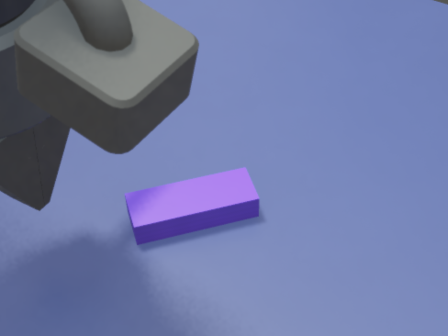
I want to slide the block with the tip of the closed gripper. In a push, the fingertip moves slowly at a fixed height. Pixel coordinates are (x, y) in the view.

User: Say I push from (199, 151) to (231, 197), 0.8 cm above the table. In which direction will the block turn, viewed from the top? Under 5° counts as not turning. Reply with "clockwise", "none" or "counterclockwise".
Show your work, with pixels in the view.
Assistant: In the view, it goes mostly down.
The center of mass is at (192, 205).
The push's line passes right of the center of mass.
Pushing down, right of the center of mass, turns it clockwise.
Answer: clockwise
